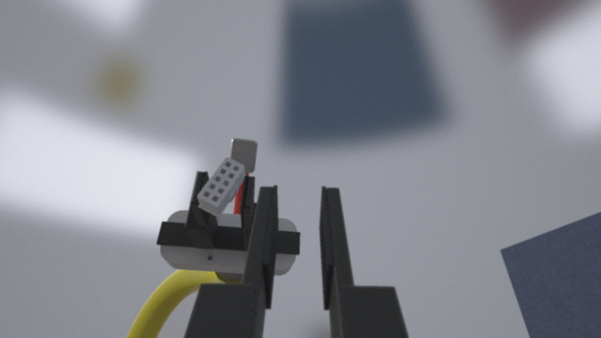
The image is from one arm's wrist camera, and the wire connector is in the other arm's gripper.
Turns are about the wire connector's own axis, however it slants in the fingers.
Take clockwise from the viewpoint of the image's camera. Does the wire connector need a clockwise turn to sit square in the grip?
no
